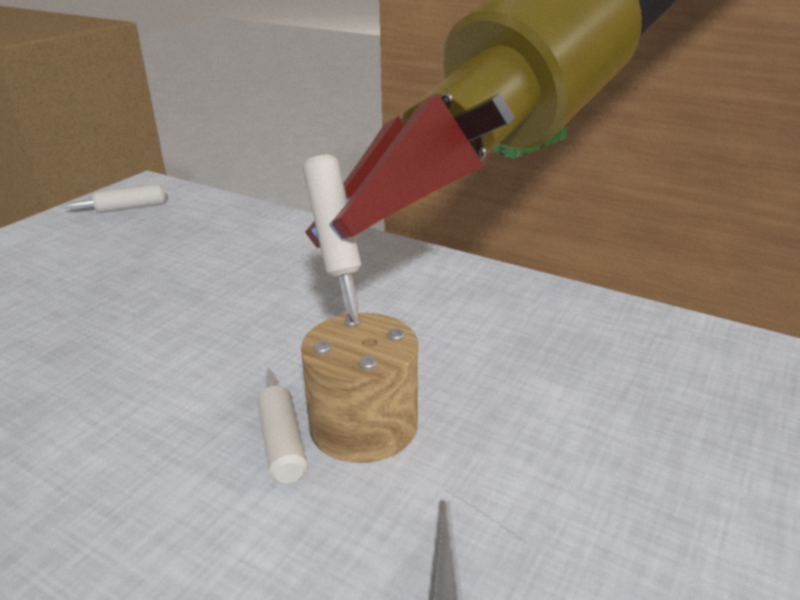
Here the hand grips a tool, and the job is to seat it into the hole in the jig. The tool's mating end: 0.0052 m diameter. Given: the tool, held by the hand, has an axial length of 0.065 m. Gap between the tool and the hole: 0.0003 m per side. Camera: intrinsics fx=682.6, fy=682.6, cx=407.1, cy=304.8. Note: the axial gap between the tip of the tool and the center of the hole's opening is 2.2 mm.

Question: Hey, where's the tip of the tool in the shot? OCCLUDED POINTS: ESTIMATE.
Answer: [356, 324]
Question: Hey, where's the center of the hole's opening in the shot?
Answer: [369, 342]
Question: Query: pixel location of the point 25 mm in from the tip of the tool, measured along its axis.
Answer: [342, 261]
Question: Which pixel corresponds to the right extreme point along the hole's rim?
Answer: [377, 342]
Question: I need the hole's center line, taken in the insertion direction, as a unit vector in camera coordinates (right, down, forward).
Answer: [0.00, 0.85, 0.53]
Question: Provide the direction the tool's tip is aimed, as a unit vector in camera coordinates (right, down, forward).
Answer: [0.22, 0.98, 0.05]
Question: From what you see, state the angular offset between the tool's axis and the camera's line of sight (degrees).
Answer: 86
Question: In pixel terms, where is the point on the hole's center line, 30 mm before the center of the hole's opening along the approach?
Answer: [367, 272]
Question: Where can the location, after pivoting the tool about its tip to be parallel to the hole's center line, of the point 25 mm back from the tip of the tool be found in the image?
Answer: [353, 268]
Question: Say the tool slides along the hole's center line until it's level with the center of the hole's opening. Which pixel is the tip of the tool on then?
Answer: [356, 329]
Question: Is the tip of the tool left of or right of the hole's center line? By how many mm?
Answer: 5 mm left
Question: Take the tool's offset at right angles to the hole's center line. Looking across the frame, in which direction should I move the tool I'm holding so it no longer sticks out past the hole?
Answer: To the right.
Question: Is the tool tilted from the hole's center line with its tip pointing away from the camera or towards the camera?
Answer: towards
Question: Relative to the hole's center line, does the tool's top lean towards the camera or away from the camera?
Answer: away
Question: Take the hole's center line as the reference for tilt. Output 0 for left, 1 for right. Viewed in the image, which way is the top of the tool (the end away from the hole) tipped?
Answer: 0
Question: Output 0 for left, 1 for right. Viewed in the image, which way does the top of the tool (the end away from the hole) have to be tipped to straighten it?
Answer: 1
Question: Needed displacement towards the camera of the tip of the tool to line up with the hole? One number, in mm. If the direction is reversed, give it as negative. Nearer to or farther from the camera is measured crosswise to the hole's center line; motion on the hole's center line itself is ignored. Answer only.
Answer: +9
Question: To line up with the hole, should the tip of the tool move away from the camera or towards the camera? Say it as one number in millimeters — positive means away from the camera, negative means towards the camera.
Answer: -9
